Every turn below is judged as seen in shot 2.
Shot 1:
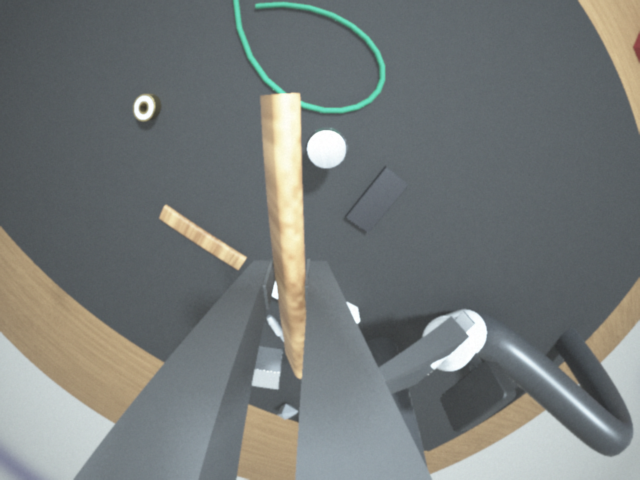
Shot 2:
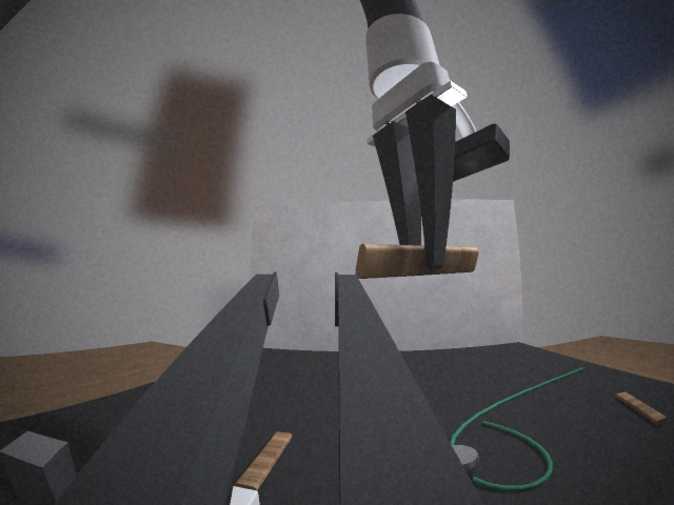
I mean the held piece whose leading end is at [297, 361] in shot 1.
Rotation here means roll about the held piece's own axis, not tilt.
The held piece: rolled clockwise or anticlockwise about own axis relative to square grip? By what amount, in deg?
23 degrees clockwise

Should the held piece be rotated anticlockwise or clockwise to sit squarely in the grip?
Anticlockwise
